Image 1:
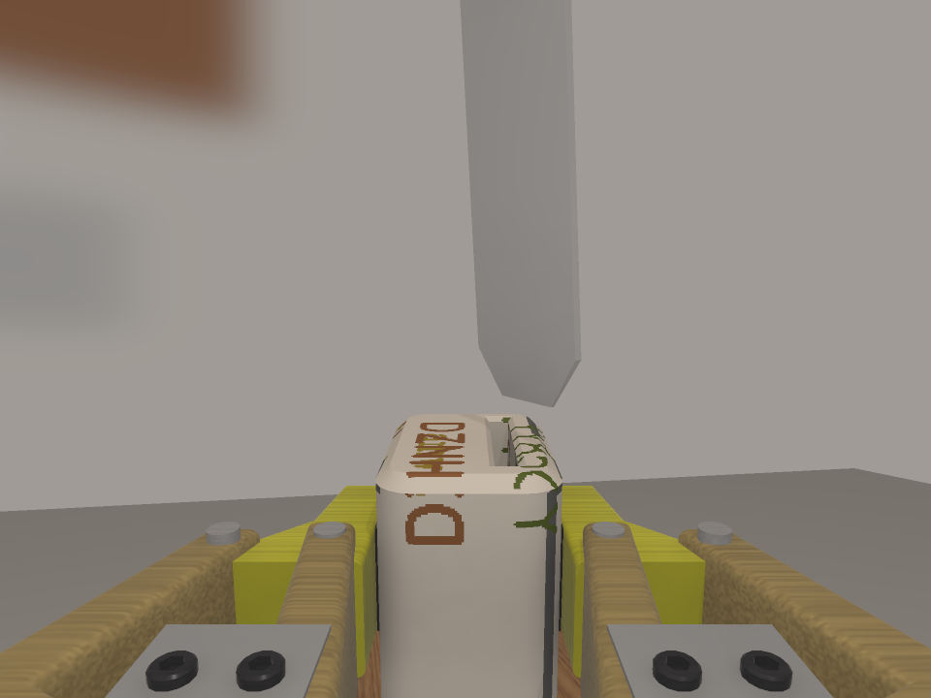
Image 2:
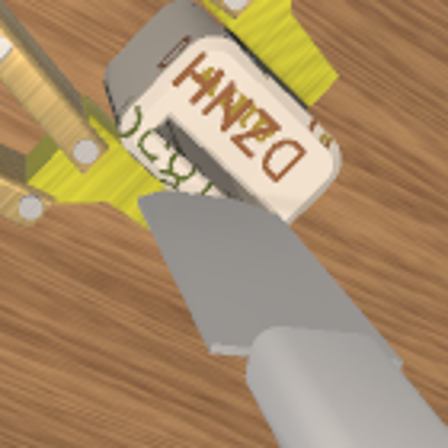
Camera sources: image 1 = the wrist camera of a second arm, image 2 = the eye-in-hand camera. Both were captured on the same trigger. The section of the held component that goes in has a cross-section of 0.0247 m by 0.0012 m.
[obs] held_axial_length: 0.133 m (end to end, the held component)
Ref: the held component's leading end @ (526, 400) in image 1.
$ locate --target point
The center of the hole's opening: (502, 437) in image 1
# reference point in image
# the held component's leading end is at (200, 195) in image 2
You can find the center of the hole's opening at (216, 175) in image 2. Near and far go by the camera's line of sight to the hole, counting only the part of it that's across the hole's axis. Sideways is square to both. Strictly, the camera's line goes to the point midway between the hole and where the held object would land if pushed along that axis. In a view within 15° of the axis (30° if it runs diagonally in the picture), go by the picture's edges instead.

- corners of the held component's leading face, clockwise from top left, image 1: (502, 395), (505, 394), (553, 406), (551, 407)
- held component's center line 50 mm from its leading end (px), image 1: (513, 78)
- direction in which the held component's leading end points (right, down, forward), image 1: [0.06, 0.99, 0.15]
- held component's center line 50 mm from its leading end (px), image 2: (272, 303)
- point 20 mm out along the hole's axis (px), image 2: (236, 212)
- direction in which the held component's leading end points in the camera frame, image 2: [-0.06, -0.18, 0.98]
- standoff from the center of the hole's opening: 6.8 mm
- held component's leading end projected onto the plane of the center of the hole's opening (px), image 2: (194, 183)
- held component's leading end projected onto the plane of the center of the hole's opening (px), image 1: (526, 440)
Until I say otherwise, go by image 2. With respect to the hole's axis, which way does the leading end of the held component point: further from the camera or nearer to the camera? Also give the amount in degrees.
further, 1 degree
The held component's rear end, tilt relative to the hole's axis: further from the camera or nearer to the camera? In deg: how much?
nearer, 1 degree
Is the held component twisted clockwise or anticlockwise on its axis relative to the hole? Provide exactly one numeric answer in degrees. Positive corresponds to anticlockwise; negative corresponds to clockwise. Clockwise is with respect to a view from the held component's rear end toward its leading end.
34
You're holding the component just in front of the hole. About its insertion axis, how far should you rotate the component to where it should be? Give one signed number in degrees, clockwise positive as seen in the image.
+34°
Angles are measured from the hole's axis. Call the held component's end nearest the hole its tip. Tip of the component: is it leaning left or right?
Left.
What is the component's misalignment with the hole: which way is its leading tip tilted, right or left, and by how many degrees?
Left, 3 degrees
